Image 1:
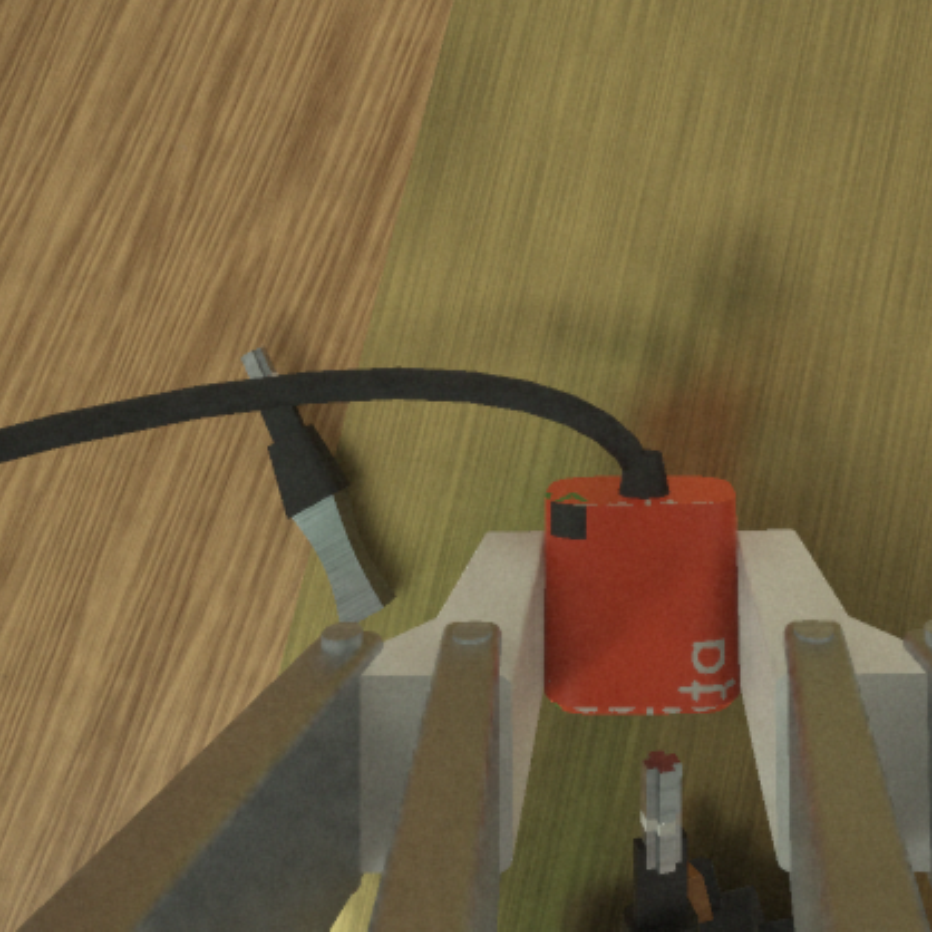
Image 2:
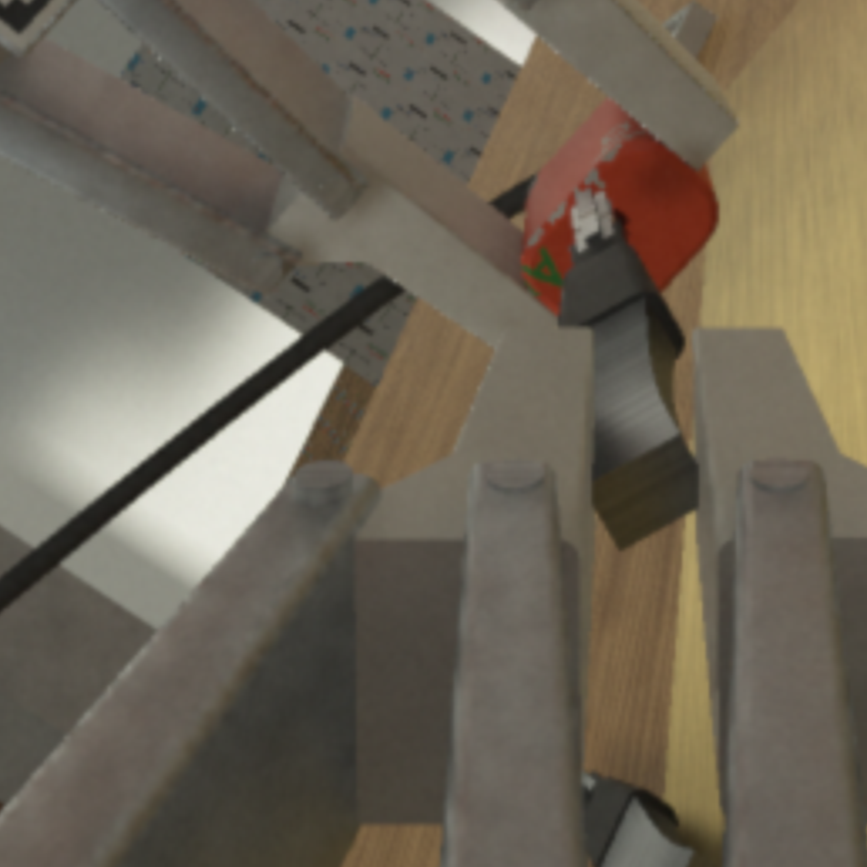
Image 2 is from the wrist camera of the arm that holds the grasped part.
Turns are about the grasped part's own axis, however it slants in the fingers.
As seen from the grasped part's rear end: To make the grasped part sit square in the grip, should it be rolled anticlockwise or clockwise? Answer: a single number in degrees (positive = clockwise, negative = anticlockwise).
27
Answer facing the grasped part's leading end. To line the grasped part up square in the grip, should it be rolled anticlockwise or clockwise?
anticlockwise
